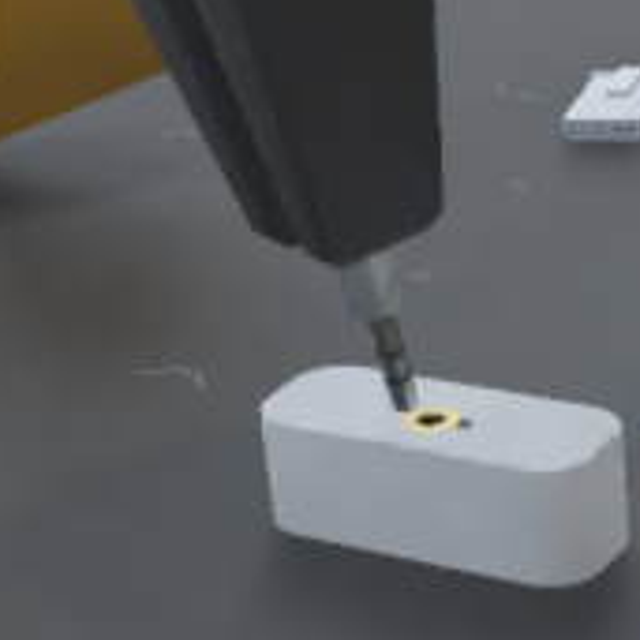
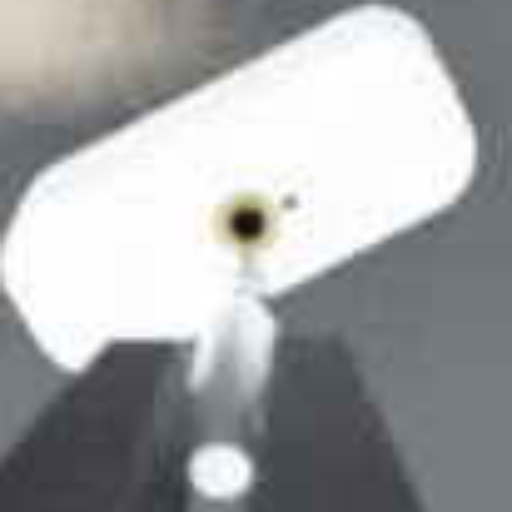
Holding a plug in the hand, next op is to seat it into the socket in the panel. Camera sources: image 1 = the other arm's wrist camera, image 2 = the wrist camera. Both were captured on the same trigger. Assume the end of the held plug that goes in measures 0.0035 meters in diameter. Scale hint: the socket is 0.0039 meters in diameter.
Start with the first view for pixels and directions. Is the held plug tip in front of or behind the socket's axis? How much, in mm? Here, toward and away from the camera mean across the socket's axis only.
In front, 1.9 mm
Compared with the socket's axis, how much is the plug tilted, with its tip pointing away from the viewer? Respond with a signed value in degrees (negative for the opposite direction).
1
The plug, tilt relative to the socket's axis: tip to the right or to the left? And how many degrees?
Right, 9°
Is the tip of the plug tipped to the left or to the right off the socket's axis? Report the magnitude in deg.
Right, 9°
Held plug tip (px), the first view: (407, 408)
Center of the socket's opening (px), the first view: (431, 419)
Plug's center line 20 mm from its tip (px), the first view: (365, 263)
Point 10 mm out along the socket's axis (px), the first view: (424, 346)
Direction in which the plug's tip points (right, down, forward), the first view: [0.23, 0.87, 0.44]
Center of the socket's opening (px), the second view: (247, 223)
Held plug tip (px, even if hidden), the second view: (251, 266)
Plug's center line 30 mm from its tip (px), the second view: (225, 438)
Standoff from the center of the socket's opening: 2.7 mm
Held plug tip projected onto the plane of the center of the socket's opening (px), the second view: (251, 257)
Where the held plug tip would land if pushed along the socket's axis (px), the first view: (409, 428)
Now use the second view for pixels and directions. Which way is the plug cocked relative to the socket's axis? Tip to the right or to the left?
Right
